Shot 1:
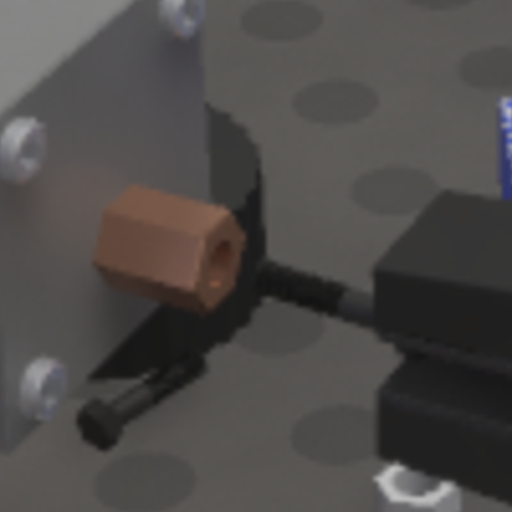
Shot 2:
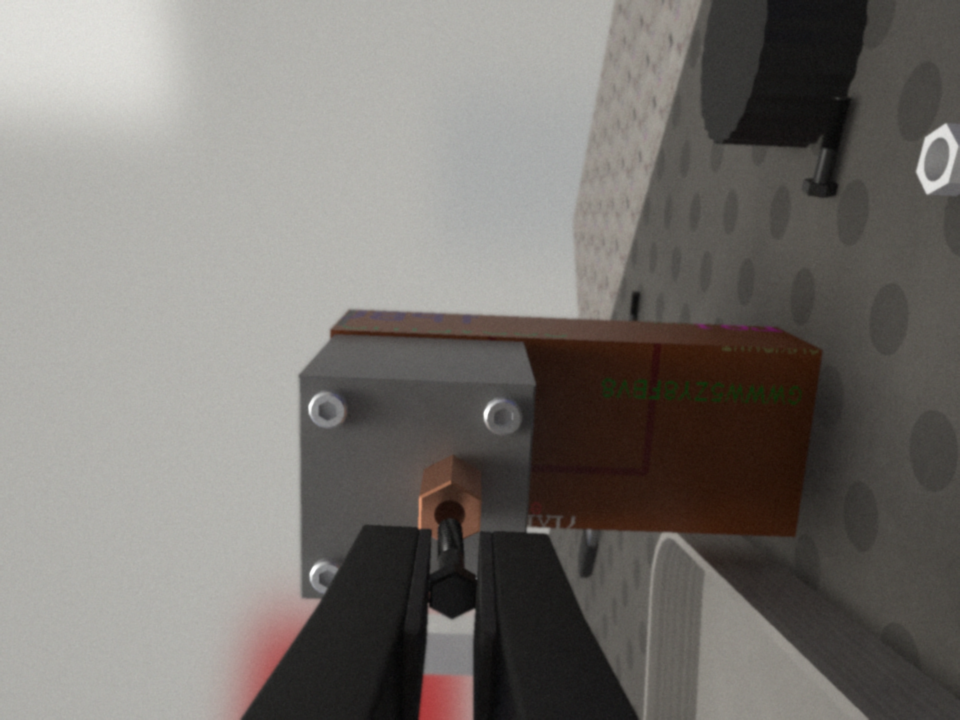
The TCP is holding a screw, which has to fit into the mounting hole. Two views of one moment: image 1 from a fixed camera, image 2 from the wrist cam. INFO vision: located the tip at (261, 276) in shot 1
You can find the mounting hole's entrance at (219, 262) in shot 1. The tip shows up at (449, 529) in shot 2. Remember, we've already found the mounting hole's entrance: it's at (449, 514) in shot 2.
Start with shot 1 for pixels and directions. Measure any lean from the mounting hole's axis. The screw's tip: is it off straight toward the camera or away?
Toward, by 2°.

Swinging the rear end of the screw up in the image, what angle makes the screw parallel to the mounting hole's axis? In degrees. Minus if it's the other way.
2

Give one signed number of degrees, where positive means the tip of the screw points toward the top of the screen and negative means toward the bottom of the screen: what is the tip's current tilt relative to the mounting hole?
2

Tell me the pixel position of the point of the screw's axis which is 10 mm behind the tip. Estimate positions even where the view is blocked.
(342, 302)

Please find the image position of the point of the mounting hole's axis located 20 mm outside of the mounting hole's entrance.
(383, 307)

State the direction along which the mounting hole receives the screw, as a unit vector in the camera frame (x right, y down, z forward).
[-0.93, -0.22, 0.29]

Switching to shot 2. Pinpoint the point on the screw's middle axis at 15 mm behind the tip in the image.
(452, 576)

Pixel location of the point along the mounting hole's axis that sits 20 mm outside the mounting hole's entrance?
(445, 575)

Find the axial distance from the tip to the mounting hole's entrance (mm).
5.1

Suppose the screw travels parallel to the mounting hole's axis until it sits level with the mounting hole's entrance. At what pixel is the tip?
(450, 515)

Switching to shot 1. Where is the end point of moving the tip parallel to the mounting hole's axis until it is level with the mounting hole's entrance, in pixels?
(219, 264)
